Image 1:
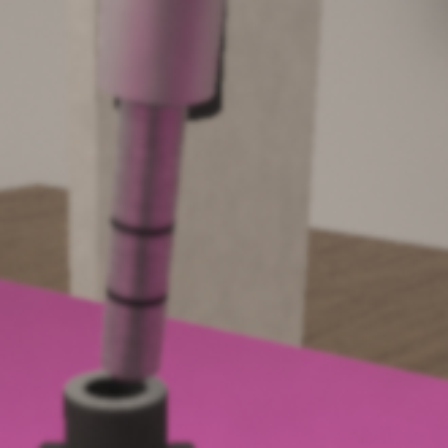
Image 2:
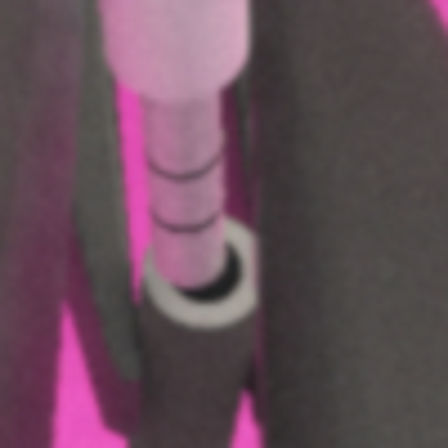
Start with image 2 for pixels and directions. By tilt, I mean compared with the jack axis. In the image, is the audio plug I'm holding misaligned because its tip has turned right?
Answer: Yes
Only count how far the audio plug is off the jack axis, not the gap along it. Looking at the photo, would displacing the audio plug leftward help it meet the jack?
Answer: No
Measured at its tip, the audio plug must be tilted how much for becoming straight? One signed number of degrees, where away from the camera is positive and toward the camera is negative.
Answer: +6°
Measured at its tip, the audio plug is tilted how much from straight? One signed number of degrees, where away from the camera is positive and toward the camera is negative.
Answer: -6°
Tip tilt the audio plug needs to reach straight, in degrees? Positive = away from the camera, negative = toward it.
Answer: +6°
